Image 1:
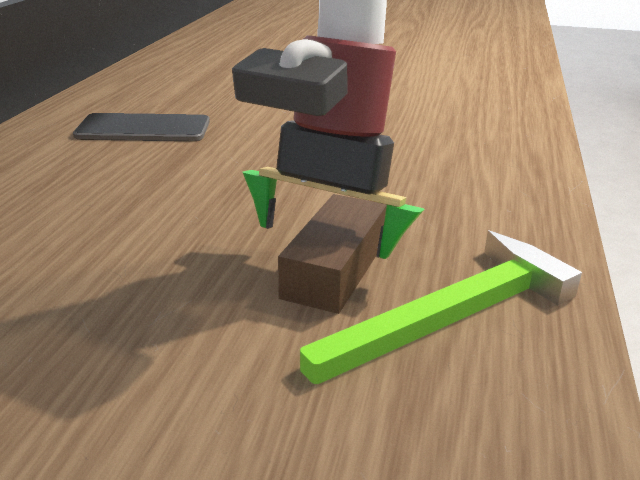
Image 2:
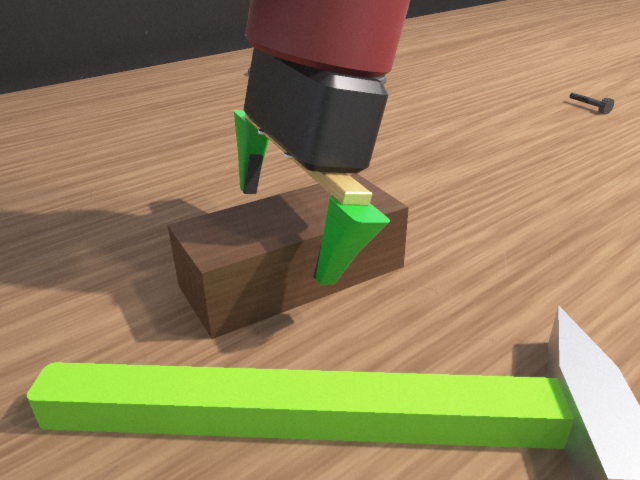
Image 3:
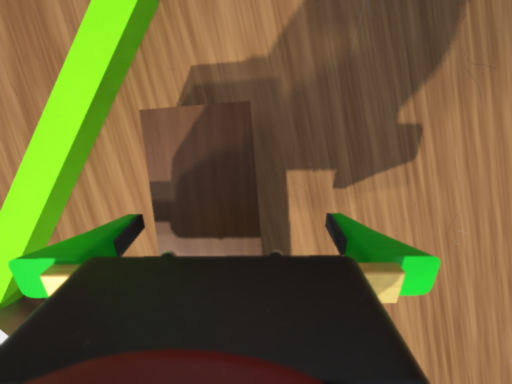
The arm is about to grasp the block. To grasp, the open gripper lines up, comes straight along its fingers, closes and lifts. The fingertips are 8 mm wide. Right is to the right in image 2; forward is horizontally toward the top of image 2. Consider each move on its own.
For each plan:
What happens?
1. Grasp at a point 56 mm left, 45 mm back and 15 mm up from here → The fingers miss it, and close on air.
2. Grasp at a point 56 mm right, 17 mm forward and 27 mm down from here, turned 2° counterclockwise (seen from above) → A finger hits the table on the way in.
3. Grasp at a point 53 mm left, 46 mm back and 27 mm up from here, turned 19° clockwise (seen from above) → The fingers miss it, and close on air.
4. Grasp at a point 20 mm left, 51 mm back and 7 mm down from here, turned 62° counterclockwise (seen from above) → It slips out as the fingers close.
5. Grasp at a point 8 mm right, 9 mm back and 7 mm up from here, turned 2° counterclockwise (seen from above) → It's held firmly, and lifts cleanly.
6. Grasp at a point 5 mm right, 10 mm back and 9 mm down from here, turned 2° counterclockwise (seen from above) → It's held firmly, and lifts cleanly.
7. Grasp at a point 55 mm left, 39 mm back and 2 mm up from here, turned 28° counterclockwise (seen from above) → It slips out as the fingers close.
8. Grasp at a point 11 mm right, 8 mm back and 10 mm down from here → It's held firmly, and lifts cleanly.
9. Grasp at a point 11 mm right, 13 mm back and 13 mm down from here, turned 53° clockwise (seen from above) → A finger hits the block on the way in.
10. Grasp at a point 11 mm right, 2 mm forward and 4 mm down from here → It's held firmly, and lifts cleanly.
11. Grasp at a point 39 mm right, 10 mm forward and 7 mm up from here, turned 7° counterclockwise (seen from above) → It's held firmly, and lifts cleanly.
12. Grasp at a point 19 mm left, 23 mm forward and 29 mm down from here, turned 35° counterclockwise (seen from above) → A finger hits the block on the way in.
